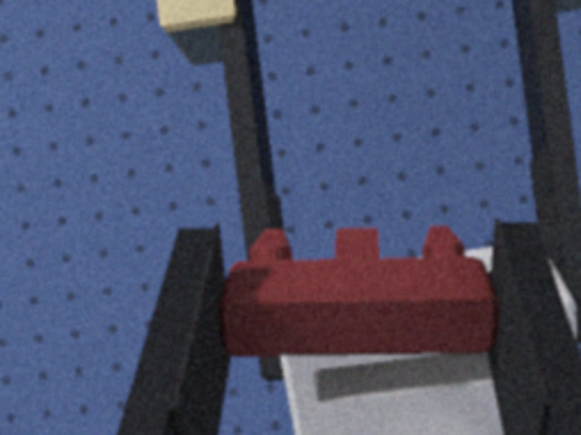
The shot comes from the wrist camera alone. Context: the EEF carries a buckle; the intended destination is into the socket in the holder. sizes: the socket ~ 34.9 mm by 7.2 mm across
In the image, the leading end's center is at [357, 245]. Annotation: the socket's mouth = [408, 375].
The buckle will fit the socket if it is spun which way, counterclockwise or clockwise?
counterclockwise
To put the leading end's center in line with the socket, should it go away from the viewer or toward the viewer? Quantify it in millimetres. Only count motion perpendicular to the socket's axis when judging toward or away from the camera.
away, 28 mm
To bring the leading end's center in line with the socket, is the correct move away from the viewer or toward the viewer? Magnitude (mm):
away, 28 mm
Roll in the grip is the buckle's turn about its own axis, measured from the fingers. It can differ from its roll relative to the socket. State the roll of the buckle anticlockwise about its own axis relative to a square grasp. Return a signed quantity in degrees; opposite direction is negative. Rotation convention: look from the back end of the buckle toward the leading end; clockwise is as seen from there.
0
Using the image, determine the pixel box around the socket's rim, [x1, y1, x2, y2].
[311, 346, 504, 403]
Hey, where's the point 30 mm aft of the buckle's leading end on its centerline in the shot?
[358, 320]
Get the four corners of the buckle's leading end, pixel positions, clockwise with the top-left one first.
[263, 228], [449, 225], [448, 262], [266, 265]
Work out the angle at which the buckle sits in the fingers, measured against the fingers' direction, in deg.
11°
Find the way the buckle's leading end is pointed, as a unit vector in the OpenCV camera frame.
[0.01, -0.42, 0.91]
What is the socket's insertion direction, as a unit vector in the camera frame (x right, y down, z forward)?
[0.01, -0.42, 0.91]
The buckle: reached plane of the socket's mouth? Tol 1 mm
no
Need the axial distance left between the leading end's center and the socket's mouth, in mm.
5 mm
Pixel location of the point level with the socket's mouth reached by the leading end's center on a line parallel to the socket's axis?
[356, 236]
